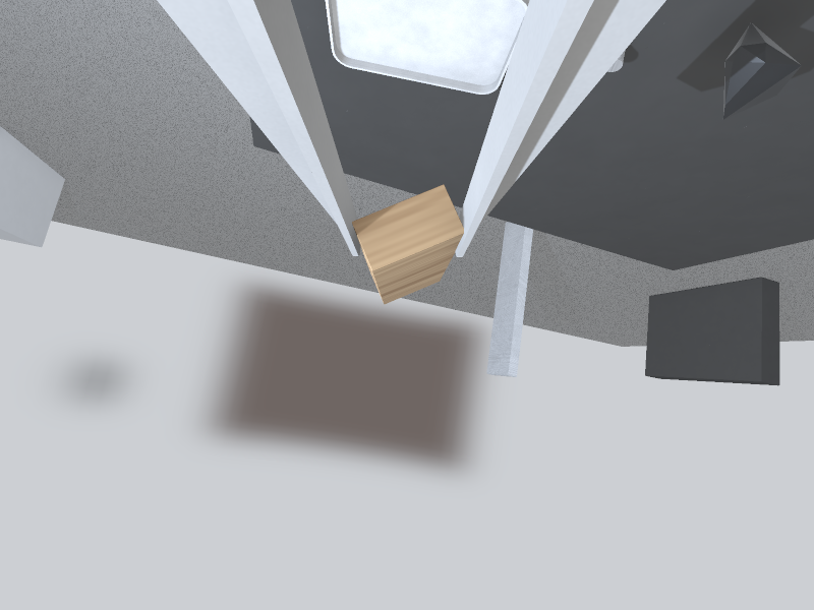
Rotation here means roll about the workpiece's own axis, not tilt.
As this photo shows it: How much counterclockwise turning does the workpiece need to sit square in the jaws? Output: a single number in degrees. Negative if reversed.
-24
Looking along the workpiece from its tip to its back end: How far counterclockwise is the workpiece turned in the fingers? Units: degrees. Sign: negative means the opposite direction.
-24
